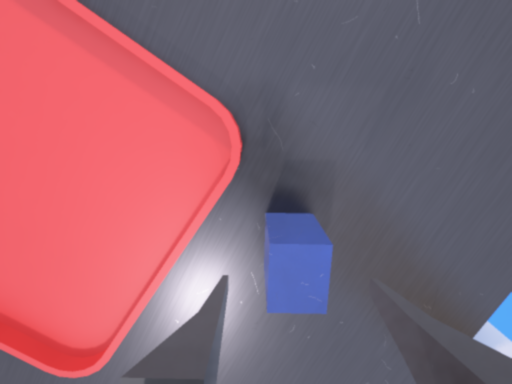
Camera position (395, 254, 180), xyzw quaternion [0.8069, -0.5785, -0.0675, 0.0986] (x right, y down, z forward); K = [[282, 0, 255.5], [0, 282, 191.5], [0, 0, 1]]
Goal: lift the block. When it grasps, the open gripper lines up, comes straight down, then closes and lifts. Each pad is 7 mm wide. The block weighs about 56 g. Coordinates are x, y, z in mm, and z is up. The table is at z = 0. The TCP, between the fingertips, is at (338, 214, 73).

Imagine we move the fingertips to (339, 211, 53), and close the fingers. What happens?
The fingers miss it, and close on air.
